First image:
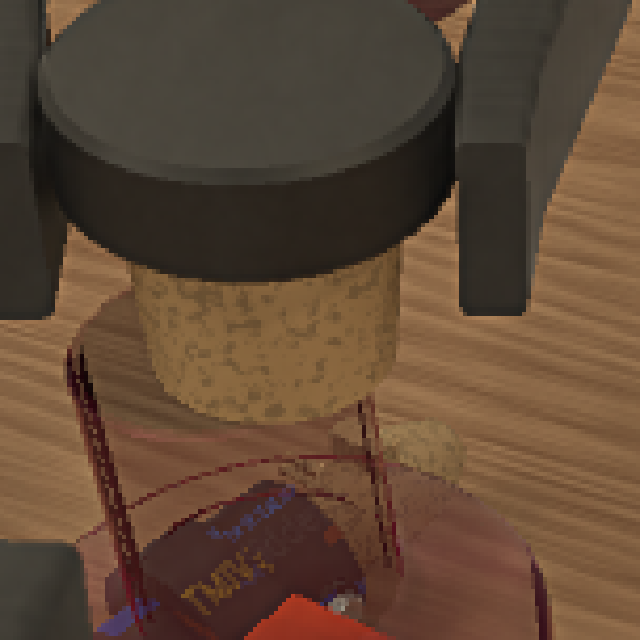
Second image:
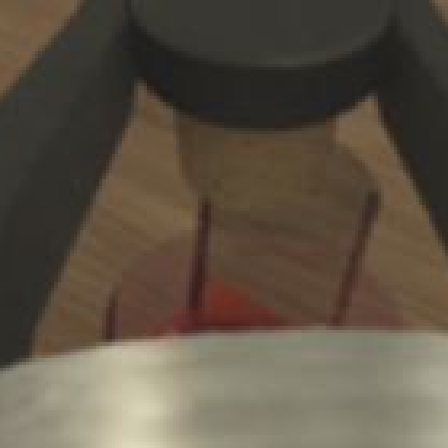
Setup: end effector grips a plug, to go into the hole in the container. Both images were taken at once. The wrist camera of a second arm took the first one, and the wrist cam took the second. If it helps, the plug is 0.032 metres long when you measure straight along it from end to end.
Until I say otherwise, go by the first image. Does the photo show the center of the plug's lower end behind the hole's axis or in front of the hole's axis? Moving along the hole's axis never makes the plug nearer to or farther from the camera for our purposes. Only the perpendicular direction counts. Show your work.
The first image: bottom at (275, 347), hole at (213, 344)
The second image: bottom at (253, 161), hole at (292, 181)
Let g be the gap along the axis, d the offset away from the first image's camera, and s the offset to the right in the first image
s ≈ 6.0 mm
In the first image it looks -1.5 mm out along the axis: 0.81 g + 0.59 d - 0.01 s = -1.5
In the second image it looks 1.9 mm out along the axis: 0.76 g - 0.61 d - 0.24 s = 1.9
Solving: g = 1.2 mm, d = -4.0 mm
Final answer: In front

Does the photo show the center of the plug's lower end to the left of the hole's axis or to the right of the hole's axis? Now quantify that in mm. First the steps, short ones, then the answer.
Bottom at (275, 347), hole at (213, 344)
Gap along the axis ≈ 1.2 mm
Pushed straight in, it lands at (277, 357)
Its miss has a component of 59.9 px to the right
Scale that way ≈ 10.06 px/mm
Offset = 59.9 / 10.06 = 6.0 mm
Final answer: 6.0 mm right

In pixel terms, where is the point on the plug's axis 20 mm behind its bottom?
(258, 177)

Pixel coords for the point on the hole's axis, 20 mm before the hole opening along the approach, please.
(174, 177)

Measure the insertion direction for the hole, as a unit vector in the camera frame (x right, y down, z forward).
[0.04, 0.71, 0.70]

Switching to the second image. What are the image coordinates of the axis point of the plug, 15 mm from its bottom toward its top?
(256, 87)

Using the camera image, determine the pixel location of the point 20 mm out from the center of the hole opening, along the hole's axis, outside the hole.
(312, 82)

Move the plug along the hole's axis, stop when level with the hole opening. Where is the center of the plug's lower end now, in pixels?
(252, 166)

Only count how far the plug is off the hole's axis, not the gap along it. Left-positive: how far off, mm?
7.0 mm
